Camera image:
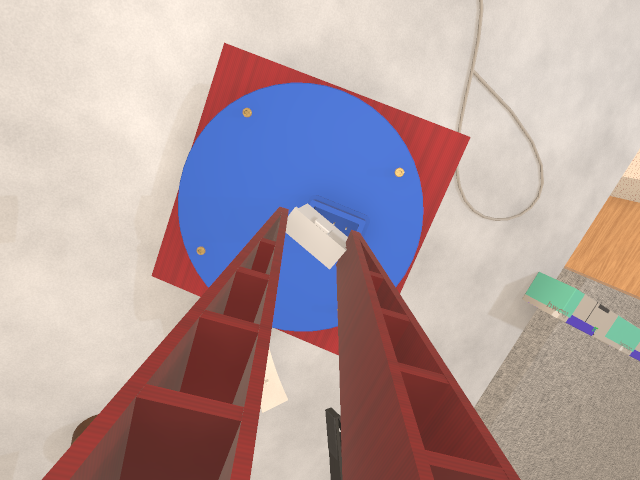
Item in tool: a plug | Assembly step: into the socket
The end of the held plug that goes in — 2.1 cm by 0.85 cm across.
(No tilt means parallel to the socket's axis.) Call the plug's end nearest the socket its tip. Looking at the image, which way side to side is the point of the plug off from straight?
Right

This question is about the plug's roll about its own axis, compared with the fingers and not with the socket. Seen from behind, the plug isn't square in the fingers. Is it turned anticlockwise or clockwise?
clockwise

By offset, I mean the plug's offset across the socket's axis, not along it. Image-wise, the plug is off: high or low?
High

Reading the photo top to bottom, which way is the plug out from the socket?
Toward the top

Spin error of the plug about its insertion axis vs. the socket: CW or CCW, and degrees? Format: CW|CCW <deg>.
CW 18

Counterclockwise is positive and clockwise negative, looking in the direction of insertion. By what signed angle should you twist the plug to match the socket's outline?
+18°

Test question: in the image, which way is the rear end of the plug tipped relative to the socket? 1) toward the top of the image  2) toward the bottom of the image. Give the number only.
2

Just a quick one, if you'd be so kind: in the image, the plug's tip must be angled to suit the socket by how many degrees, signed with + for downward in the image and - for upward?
+4°

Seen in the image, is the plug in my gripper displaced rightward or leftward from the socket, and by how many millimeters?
Leftward, 1.6 mm
